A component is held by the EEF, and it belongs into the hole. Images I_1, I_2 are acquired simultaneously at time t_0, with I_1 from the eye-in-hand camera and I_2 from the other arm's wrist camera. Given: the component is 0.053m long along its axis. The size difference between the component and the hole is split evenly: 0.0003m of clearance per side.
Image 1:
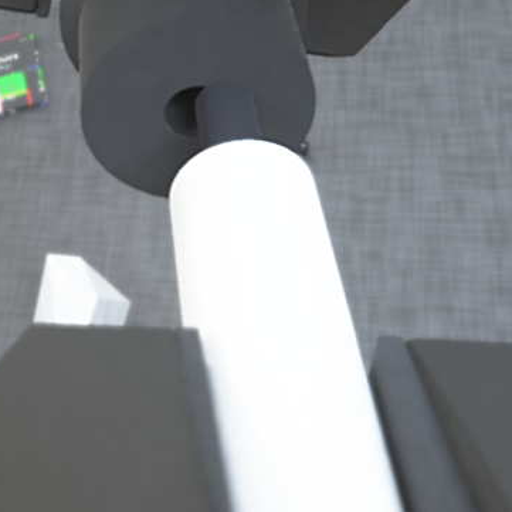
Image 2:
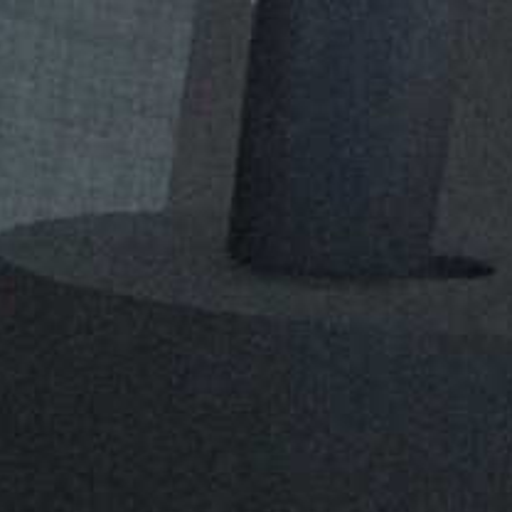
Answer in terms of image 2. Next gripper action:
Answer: Move the component 1.0 mm right and 1.7 mm away from the camera. Then push it straight in.
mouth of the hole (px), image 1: (197, 112)
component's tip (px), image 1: (223, 102)
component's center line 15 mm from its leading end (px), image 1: (253, 262)
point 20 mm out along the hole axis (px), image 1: (231, 340)
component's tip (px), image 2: (325, 261)
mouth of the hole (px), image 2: (380, 260)
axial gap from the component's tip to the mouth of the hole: 0.2 mm
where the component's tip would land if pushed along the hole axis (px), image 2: (324, 268)
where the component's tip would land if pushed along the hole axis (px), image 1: (223, 101)
